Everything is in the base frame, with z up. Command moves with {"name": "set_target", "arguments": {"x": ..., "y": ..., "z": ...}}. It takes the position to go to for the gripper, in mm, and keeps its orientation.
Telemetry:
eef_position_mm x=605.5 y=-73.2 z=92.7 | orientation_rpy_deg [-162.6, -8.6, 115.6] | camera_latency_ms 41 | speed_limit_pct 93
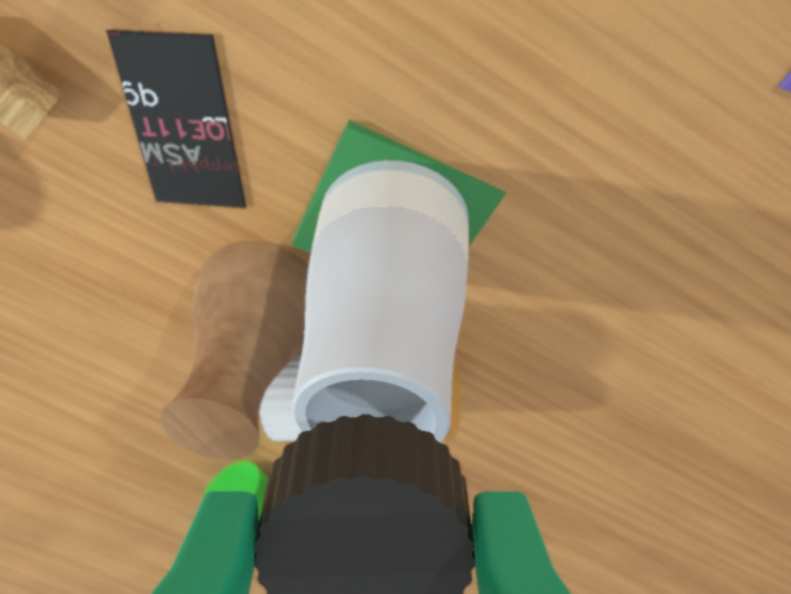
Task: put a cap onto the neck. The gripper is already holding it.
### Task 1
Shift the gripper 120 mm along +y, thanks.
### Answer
{"name": "set_target", "arguments": {"x": 605.5, "y": 46.8, "z": 92.7}}
